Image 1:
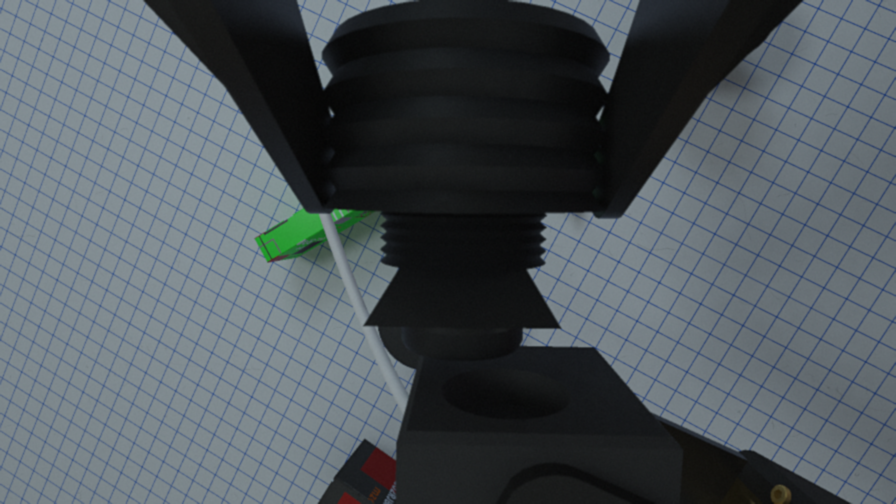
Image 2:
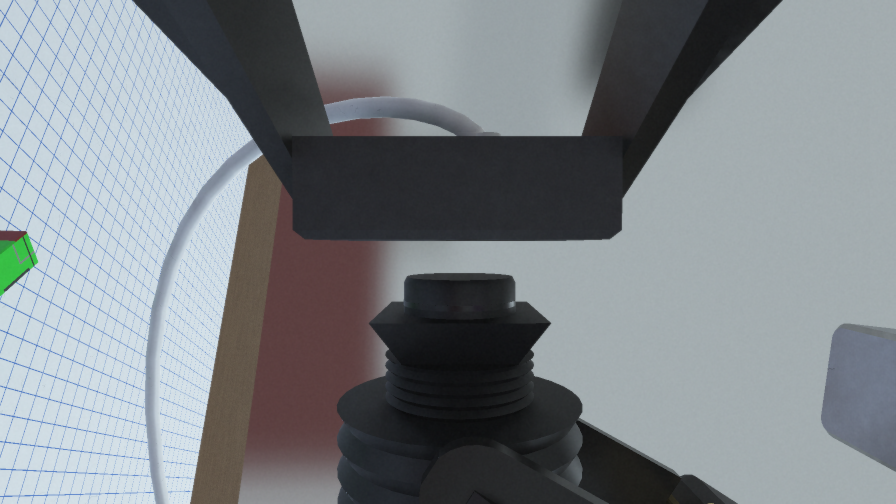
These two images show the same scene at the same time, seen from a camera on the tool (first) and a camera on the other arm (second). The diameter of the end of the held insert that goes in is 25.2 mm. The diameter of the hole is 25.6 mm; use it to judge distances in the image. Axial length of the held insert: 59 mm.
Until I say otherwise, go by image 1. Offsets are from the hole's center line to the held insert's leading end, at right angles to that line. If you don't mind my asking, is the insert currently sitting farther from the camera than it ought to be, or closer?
farther

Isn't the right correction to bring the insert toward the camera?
Yes

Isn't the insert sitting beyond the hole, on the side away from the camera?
Yes

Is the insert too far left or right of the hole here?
left

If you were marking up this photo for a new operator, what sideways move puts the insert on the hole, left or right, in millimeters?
Right, 9.1 mm
